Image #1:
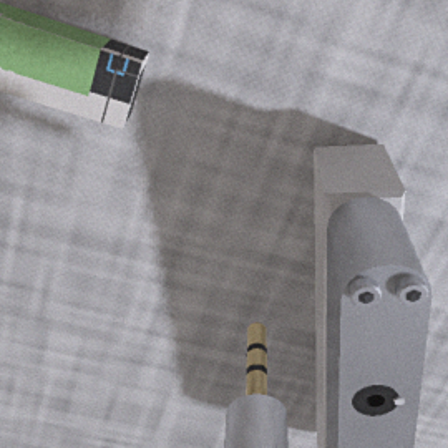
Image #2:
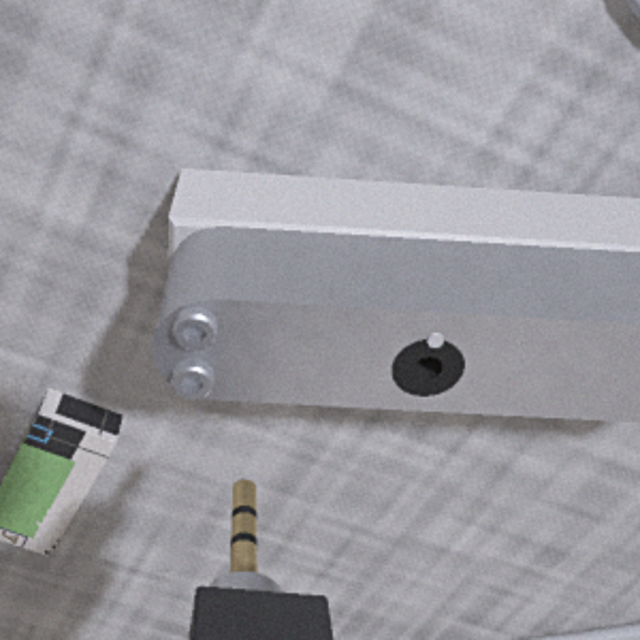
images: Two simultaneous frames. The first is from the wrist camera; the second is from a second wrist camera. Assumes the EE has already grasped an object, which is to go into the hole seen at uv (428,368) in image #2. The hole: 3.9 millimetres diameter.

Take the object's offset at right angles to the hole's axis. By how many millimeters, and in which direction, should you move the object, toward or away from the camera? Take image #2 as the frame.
16.8 mm toward the camera
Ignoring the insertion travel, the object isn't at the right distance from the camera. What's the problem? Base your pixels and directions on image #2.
It's too far from the camera.
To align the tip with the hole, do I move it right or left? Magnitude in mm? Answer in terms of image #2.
27.5 mm right
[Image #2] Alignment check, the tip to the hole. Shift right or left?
right
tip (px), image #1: (257, 326)
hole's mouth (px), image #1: (375, 400)
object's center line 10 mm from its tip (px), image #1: (256, 385)
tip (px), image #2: (244, 484)
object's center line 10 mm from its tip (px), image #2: (243, 560)
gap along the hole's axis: 0.1 mm
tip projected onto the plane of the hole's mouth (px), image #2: (244, 483)
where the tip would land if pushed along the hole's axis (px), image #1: (257, 326)
